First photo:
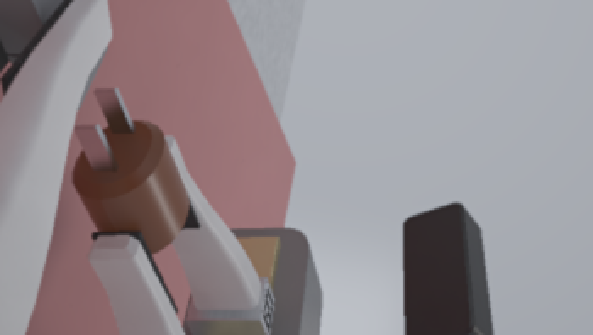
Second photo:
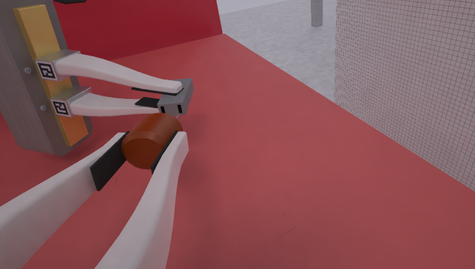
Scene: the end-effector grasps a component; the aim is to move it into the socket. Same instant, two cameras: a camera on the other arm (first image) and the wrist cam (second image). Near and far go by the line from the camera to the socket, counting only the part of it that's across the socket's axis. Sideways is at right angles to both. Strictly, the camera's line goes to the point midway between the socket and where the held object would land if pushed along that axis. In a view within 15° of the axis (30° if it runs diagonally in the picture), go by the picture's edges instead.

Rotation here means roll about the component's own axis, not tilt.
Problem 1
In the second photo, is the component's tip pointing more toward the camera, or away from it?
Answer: Away
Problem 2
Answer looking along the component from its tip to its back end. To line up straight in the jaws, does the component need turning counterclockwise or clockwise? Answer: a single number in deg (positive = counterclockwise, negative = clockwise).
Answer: 3
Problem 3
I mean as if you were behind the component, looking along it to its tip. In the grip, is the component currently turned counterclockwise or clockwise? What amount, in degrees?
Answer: Counterclockwise, 3 deg
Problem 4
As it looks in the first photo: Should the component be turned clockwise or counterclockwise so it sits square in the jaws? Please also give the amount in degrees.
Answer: Counterclockwise, 3 deg
